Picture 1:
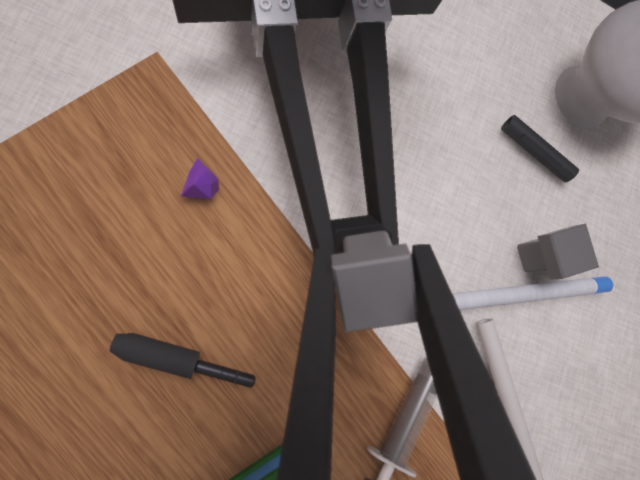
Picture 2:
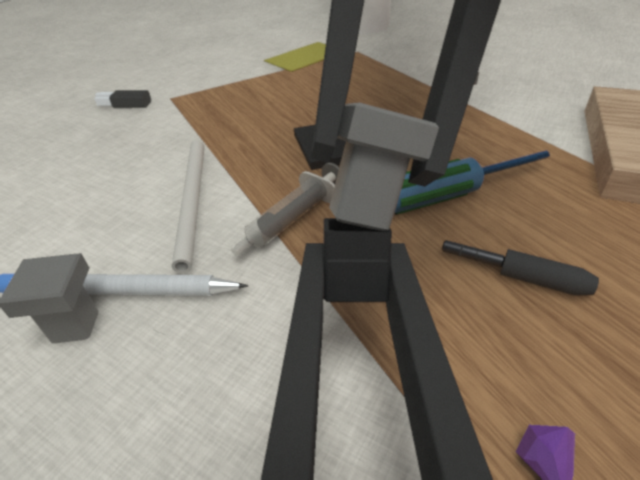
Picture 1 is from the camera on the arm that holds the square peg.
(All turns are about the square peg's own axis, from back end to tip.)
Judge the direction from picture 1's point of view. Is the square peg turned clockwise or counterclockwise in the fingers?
Counterclockwise
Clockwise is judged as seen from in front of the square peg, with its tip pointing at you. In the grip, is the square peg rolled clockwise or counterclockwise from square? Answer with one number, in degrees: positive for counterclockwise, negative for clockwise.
-7
